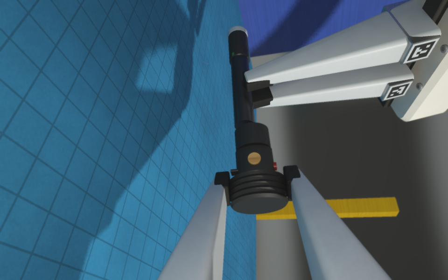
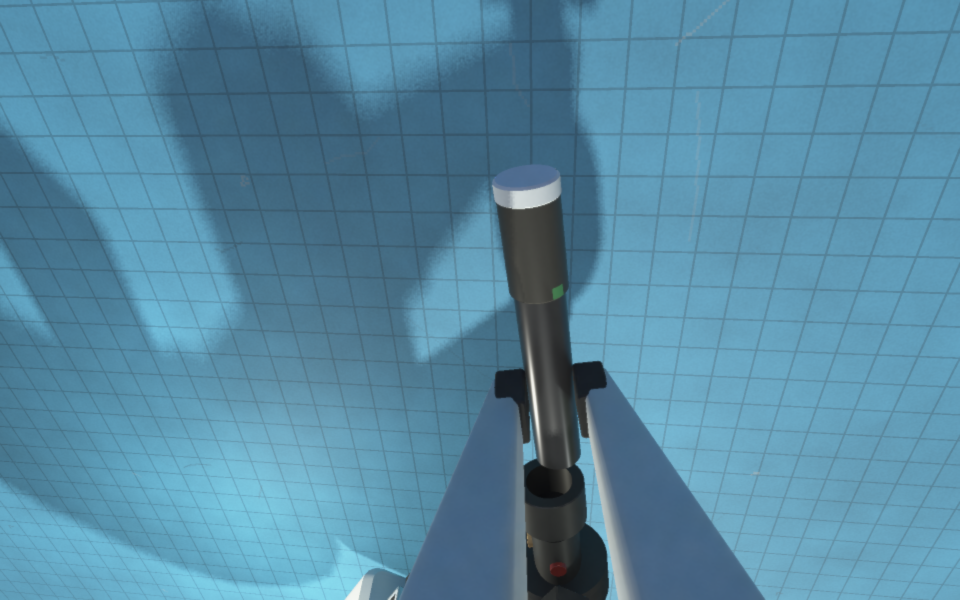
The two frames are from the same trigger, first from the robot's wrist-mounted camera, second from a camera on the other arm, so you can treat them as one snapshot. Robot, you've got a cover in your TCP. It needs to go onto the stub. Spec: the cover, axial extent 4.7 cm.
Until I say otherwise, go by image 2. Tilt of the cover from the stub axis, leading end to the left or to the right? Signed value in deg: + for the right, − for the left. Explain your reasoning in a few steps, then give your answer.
Leading end at (548, 480)
30 mm back along its center line: (557, 549)
If it were straight, that would be at (557, 548)
The difference has a component of 0.9 px to the left
At about 3.2 px/mm, that's 0.9 / 3.2 = 0.3 mm
Its rear end leans asin(0.3 / 30) = 1° that way, so its leading end points to the right
Answer: +1

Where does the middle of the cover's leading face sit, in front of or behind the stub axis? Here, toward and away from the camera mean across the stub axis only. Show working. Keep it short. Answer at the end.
Image 2: leading end at (548, 480), stub at (558, 452)
Image 1: leading end at (251, 131), stub at (244, 125)
Let g be the gap along the axis, d the offset away from image 2's camera, and s the offset to the right in image 2
s ≈ -3.7 mm
In image 2 it looks 7.6 mm out along the axis: 0.72 g - 0.7 d - 0.01 s = 7.6
In image 1 it looks 3.7 mm across the axis (right is positive): -1.0 d + 0.01 s = 3.7
Solving: g = 6.9 mm, d = -3.7 mm
Answer: In front

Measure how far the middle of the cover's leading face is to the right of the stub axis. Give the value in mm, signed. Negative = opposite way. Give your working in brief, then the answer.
Leading end at (548, 480), stub at (558, 452)
Gap along the axis ≈ 6.9 mm
Pushed straight on, it lands at (546, 463)
Its miss has a component of 13.0 px to the left
Scale that way ≈ 3.5 px/mm
Offset = 13.0 / 3.5 = 3.7 mm
Answer: -3.7
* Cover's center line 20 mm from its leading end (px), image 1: (254, 161)
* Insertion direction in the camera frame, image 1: [-0.03, -0.87, 0.50]
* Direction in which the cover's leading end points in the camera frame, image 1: [-0.05, -0.86, 0.51]
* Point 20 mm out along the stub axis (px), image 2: (563, 500)
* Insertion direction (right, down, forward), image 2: [-0.15, -0.85, -0.50]
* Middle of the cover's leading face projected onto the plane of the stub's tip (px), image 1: (250, 122)
